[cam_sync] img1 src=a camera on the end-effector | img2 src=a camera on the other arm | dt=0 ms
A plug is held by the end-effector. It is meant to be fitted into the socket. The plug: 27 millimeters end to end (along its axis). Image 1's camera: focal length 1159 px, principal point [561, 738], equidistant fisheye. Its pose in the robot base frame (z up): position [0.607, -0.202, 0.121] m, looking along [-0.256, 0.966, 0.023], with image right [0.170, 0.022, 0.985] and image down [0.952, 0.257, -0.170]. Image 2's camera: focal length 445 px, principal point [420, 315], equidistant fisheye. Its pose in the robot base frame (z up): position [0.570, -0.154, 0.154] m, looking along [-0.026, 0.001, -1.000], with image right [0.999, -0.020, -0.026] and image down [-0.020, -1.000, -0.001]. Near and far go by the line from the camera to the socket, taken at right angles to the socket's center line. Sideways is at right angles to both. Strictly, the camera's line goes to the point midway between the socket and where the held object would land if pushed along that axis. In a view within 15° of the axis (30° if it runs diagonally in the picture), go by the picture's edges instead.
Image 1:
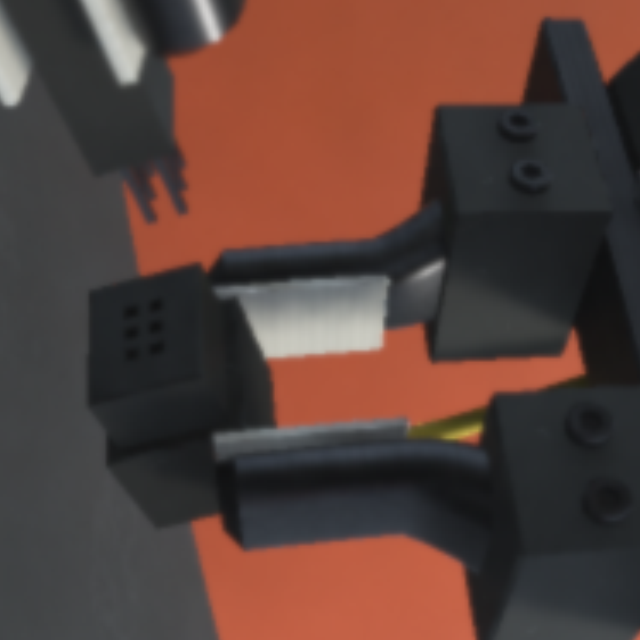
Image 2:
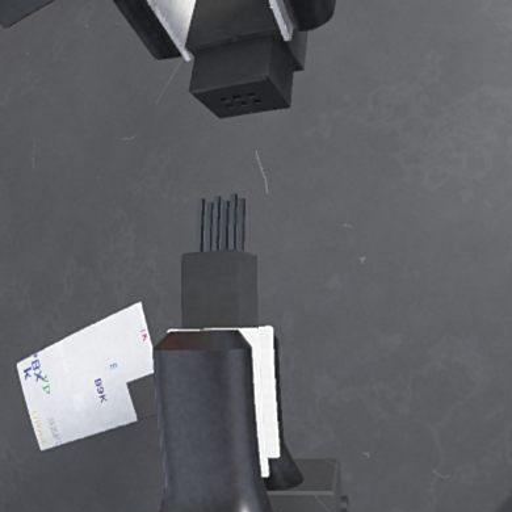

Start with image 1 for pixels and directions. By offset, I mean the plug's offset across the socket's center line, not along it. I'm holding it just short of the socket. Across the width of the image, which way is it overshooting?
To the right.
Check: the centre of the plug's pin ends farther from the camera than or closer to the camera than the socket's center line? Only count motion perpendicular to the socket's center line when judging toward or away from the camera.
Closer
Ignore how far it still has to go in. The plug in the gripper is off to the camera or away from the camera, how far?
To the camera, 5.6 mm.
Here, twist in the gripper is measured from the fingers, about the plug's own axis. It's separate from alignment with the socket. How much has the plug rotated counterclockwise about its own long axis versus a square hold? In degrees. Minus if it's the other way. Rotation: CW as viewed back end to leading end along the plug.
+11
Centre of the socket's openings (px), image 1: [143, 329]
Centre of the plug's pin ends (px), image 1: [167, 192]
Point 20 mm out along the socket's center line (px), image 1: [63, 194]
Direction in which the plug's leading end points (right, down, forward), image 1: [0.03, 0.25, 0.97]
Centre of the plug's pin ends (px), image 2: [221, 198]
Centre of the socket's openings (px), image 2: [240, 100]
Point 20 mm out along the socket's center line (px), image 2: [231, 216]
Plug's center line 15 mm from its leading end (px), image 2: [220, 309]
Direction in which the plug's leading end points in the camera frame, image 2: [-0.02, -1.00, -0.01]
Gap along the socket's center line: 19.6 mm
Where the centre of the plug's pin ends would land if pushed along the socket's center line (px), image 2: [234, 73]
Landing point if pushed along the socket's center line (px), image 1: [232, 330]
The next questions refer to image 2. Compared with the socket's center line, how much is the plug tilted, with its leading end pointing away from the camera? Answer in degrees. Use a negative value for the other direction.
0
